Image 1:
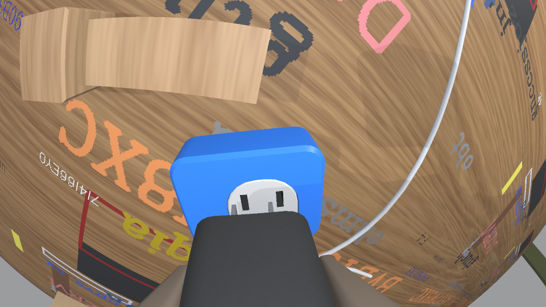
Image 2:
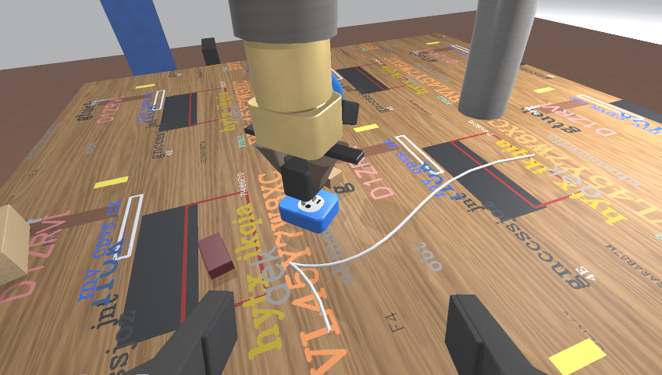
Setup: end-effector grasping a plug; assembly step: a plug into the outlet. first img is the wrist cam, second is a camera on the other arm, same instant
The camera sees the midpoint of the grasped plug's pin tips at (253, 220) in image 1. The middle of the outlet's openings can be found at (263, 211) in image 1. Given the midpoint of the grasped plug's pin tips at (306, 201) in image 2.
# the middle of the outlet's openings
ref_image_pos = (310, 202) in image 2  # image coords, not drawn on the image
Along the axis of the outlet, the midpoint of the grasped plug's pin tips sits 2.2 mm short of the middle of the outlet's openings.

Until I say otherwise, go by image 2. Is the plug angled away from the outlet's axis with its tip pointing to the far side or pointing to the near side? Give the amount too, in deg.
near side, 1.3 degrees
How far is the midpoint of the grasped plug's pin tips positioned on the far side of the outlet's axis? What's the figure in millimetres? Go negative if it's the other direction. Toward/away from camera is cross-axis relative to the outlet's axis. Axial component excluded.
0.9
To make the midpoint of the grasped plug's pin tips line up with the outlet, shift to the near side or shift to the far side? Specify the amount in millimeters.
near side, 0.9 mm
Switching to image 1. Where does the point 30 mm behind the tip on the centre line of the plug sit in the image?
(257, 290)
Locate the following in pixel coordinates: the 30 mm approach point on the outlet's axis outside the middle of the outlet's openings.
(270, 281)
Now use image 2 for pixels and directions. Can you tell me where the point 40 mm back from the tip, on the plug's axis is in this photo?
(303, 170)
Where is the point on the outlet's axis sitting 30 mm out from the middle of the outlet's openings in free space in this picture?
(308, 180)
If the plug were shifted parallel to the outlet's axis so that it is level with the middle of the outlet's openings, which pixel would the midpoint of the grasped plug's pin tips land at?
(306, 202)
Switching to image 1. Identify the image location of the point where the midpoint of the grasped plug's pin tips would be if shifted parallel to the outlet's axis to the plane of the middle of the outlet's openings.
(253, 216)
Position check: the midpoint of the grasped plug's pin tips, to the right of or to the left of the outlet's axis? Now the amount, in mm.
left, 3.8 mm
